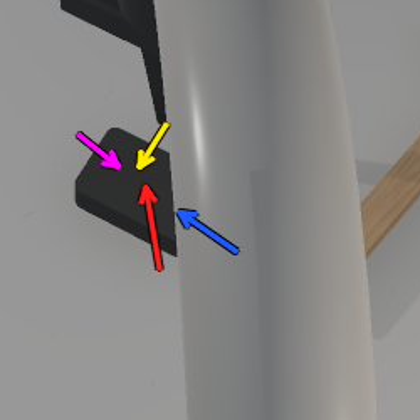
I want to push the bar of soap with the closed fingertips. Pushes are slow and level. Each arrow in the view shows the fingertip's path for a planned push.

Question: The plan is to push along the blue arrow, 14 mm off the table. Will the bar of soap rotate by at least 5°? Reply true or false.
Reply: false
